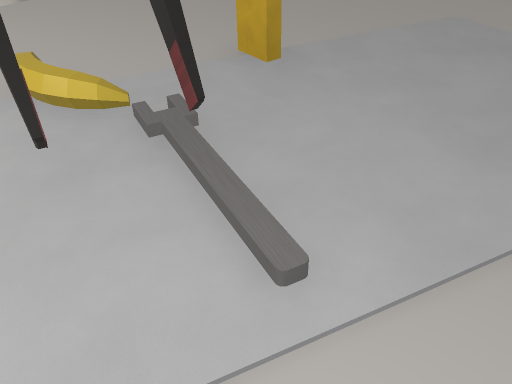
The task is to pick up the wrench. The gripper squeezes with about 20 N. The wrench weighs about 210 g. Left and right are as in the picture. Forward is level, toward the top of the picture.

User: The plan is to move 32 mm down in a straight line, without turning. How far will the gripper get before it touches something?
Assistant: About 14 mm
